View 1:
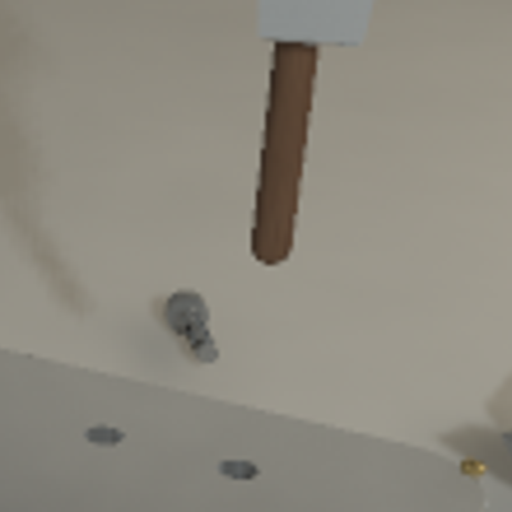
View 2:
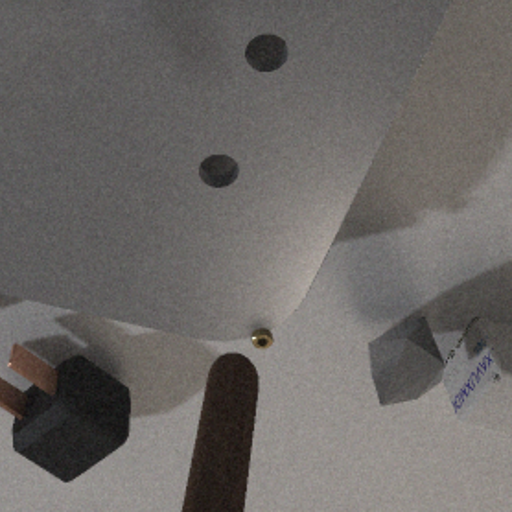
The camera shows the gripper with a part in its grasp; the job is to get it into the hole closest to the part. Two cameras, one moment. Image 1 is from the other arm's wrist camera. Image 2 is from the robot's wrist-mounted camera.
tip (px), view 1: (269, 261)
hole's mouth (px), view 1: (238, 469)
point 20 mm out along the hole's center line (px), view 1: (249, 375)
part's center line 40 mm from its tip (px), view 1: (294, 60)
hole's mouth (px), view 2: (218, 171)
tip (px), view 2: (236, 359)
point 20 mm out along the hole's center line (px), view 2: (226, 242)
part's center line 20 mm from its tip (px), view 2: (215, 495)
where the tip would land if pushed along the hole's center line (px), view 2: (218, 175)
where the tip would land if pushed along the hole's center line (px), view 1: (244, 470)

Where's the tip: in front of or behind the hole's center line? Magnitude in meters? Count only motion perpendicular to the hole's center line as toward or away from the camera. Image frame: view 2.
behind, 0.0011 m

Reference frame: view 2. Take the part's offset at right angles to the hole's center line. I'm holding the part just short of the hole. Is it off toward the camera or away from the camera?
It's off away from the camera.

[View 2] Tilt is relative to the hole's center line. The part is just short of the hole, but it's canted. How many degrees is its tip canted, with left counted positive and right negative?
-12.7°

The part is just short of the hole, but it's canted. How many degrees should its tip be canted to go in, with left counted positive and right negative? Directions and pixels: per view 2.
+12.7°
